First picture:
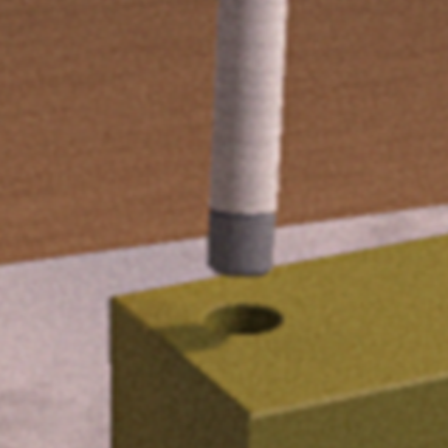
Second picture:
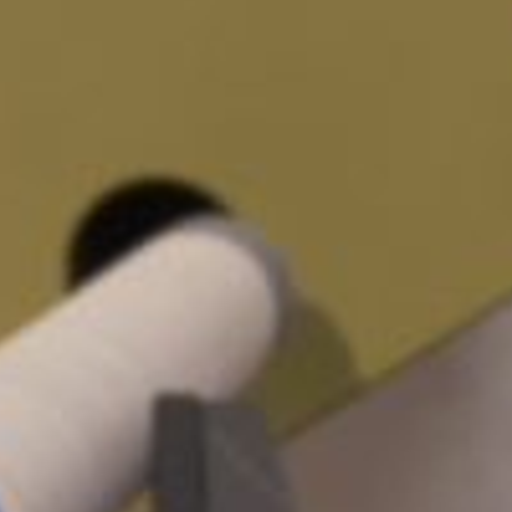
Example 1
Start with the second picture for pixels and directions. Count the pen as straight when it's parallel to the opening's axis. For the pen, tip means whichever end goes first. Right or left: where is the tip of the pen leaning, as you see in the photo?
right

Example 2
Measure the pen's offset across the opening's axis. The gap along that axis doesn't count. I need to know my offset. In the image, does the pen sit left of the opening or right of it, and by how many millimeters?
Right of it, 3 mm
